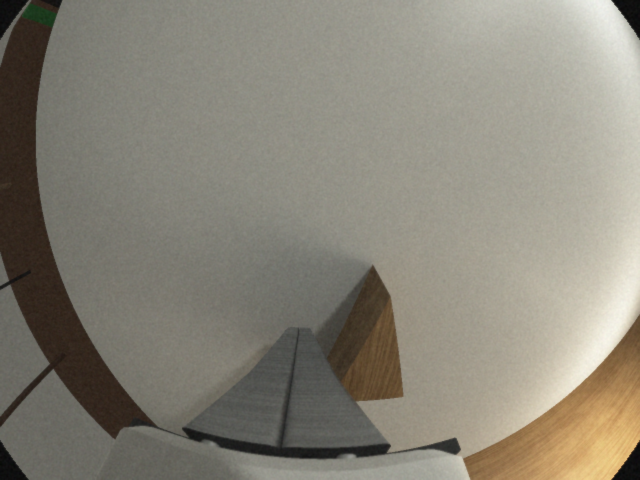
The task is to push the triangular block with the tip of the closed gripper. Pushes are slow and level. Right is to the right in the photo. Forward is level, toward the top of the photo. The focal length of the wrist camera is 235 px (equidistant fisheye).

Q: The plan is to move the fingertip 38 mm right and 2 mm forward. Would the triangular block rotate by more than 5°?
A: Yes

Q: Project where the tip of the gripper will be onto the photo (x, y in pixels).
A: (369, 325)

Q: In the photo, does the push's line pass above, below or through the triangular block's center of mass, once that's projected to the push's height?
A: Above it
